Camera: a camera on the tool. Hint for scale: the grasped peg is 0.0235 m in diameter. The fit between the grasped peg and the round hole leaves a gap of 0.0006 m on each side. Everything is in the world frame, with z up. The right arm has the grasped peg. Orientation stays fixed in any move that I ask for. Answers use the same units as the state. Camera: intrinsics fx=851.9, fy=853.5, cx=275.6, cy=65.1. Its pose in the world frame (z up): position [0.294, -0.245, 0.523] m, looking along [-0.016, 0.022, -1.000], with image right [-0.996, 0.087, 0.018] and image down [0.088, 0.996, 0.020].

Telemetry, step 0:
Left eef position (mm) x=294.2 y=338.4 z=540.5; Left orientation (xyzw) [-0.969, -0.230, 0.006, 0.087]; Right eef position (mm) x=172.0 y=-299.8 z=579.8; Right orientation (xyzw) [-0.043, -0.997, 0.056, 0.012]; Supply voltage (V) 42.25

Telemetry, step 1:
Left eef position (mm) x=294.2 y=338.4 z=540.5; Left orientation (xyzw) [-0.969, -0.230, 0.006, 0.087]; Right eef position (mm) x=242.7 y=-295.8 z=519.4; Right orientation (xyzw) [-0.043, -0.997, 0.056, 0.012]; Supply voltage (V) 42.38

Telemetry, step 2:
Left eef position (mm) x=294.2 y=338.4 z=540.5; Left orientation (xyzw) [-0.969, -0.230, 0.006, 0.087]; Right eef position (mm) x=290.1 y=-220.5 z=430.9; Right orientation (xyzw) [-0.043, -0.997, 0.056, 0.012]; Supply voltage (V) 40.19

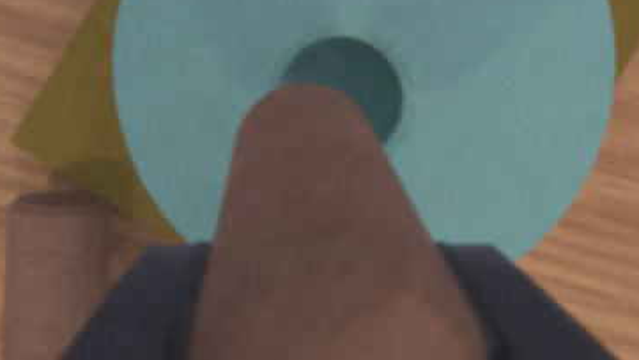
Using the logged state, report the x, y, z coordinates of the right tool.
x=290.1 y=-220.5 z=430.9
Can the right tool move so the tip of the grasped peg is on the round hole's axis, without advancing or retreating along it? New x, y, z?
x=281.2 y=-226.8 z=430.9
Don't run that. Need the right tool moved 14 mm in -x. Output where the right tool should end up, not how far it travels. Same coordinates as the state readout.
x=276.1 y=-220.5 z=430.9
